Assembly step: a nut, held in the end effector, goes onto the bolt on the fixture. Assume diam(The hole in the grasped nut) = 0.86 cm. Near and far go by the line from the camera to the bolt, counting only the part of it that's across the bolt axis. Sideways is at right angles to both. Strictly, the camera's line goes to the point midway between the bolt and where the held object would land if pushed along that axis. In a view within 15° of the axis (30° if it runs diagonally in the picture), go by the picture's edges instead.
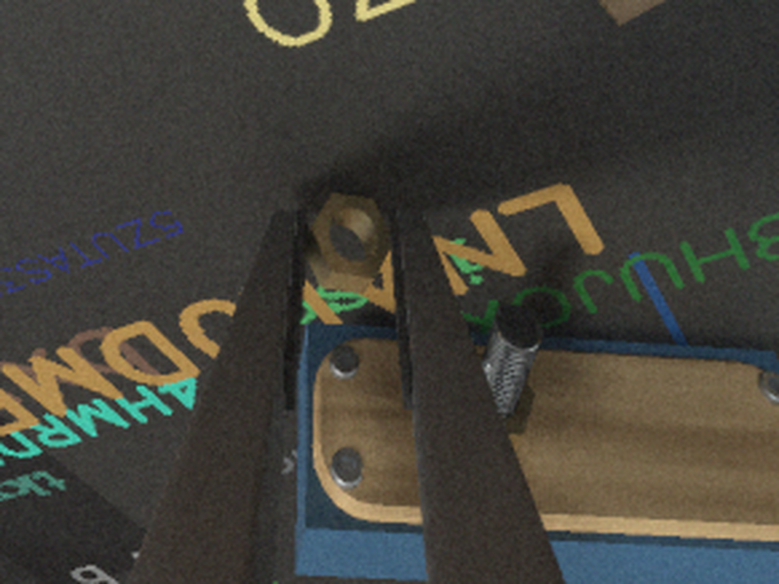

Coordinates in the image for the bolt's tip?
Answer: (519, 326)

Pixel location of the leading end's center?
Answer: (341, 251)

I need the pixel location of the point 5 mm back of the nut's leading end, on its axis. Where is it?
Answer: (350, 238)

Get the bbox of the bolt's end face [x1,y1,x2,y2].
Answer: [496, 303, 542, 350]

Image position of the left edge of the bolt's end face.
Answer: (496, 316)

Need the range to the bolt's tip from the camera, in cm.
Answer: 17.0 cm

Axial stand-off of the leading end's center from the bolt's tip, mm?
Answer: 3.3 mm

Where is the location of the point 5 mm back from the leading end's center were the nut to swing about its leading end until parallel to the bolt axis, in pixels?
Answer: (344, 232)

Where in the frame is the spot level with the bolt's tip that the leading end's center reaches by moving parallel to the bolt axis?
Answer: (339, 262)

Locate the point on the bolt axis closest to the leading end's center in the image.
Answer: (523, 314)

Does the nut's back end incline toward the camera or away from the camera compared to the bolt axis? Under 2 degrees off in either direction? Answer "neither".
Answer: toward

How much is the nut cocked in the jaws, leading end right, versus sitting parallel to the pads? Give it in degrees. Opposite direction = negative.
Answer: -18.9

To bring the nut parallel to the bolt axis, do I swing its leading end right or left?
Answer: right

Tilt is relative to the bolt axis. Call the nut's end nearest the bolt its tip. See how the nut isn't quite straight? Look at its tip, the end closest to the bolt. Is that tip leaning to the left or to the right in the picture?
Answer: Left
